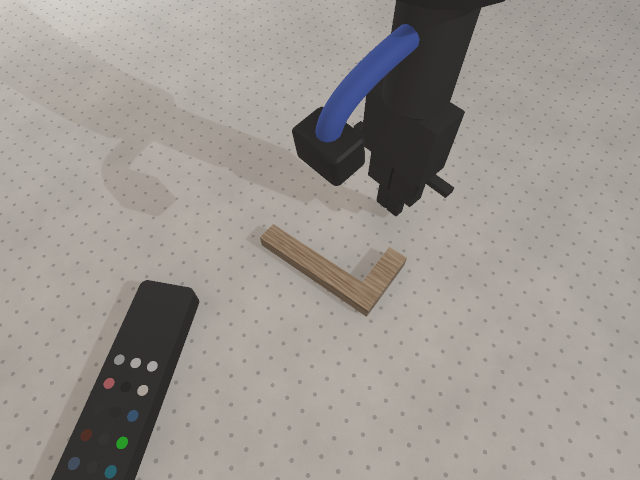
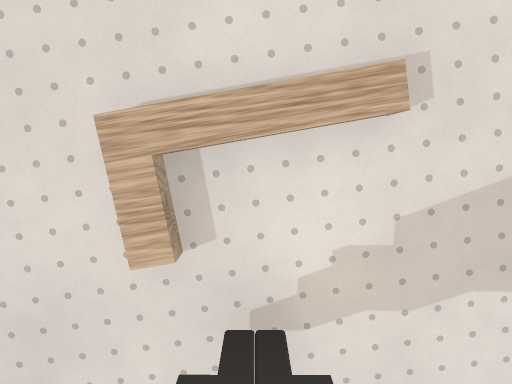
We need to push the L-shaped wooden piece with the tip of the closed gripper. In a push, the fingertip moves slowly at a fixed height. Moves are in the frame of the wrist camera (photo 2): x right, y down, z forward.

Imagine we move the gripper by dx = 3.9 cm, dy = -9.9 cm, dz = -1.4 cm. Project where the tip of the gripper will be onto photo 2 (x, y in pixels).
(366, 76)

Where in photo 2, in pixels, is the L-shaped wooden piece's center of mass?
(222, 141)

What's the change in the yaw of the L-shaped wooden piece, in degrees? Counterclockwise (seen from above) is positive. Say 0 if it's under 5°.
16
